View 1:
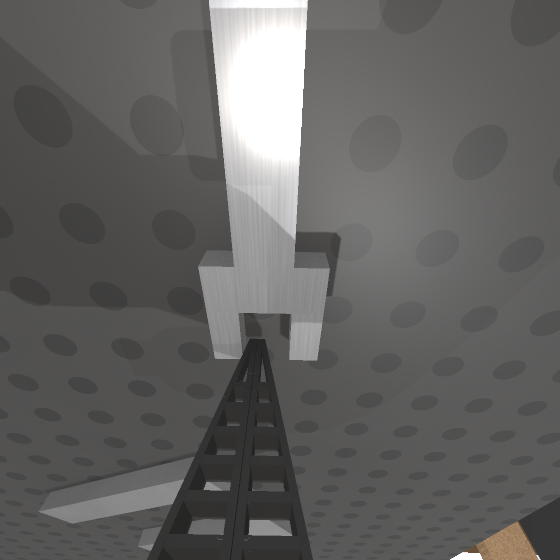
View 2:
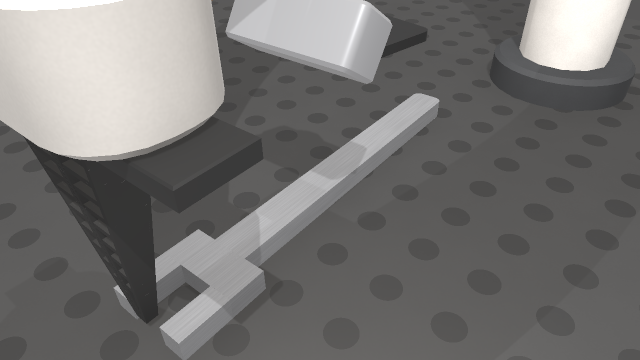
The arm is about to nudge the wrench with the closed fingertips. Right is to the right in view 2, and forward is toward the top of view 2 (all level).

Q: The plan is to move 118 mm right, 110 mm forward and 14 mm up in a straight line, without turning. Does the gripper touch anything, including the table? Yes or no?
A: Yes
